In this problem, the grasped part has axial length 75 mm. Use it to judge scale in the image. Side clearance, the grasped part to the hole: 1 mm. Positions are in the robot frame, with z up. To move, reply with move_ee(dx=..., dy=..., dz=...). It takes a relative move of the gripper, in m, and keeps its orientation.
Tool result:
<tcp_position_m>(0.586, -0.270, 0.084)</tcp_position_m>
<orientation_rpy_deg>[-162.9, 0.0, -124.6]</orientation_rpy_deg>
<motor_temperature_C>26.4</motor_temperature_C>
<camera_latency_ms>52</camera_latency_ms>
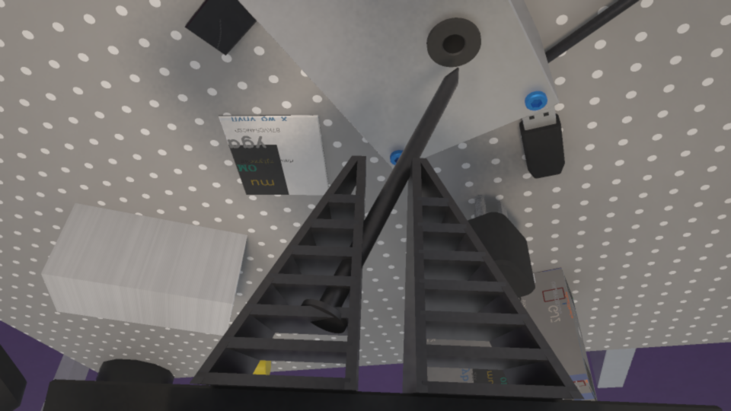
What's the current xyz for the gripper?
(0.586, -0.270, 0.084)

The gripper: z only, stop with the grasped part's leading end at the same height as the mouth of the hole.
move_ee(dx=0.000, dy=0.000, dz=-0.012)

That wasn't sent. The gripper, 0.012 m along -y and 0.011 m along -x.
move_ee(dx=-0.011, dy=-0.012, dz=0.000)
